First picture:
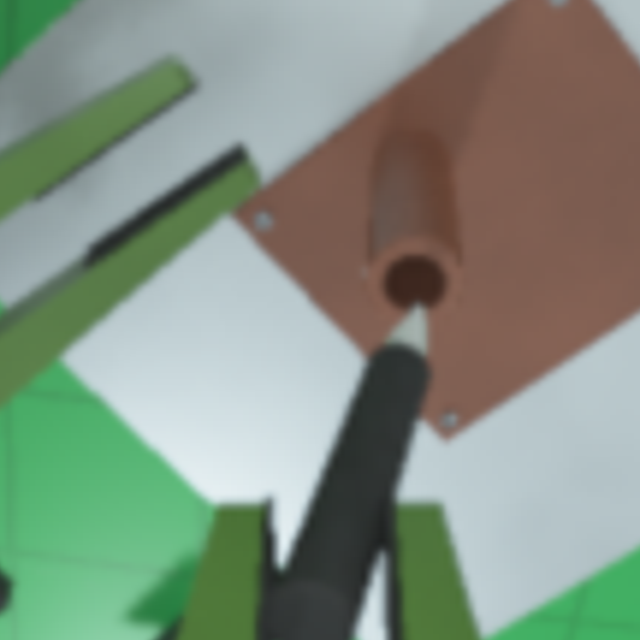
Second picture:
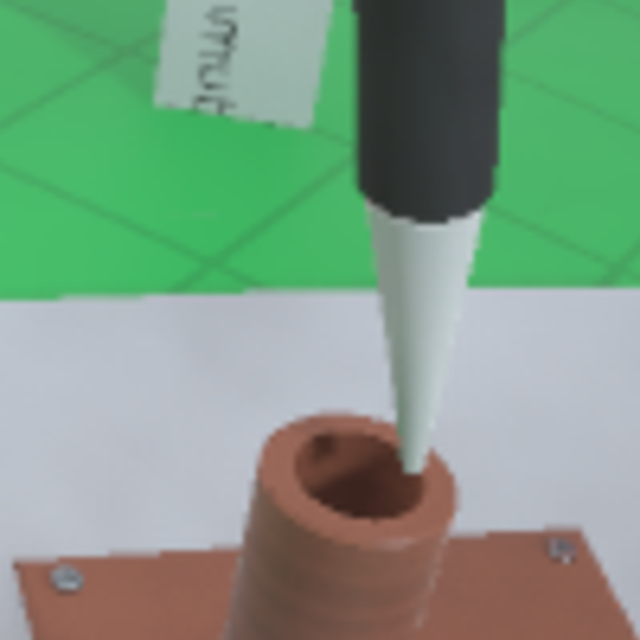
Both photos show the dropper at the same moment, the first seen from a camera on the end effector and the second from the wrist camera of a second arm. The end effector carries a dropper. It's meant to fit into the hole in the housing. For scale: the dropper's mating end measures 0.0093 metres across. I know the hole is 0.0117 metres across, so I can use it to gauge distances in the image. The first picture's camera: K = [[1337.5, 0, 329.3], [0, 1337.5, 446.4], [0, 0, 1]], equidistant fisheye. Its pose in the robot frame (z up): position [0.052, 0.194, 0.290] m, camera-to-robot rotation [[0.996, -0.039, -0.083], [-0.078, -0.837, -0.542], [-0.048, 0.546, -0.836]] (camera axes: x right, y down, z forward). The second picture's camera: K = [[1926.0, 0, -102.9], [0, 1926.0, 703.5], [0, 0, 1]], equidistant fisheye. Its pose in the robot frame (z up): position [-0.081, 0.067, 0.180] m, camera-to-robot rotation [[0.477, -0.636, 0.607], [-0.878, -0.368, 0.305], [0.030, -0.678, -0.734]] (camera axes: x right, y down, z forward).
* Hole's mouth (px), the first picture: [414, 283]
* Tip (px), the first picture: [419, 310]
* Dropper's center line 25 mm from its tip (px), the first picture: [401, 362]
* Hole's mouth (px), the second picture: [359, 474]
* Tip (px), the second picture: [413, 466]
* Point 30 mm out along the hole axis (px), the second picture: [430, 177]
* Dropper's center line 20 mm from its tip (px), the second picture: [422, 279]
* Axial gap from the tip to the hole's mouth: 2 mm
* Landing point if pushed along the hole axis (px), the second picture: [407, 487]
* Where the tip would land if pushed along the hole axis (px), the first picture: [419, 304]
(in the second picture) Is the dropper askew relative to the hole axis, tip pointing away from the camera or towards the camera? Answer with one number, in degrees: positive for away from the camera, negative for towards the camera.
+6
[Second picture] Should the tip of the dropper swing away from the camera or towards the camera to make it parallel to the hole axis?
Towards
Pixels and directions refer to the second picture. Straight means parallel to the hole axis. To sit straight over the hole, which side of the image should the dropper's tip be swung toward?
Left
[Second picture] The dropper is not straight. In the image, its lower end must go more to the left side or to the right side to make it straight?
left
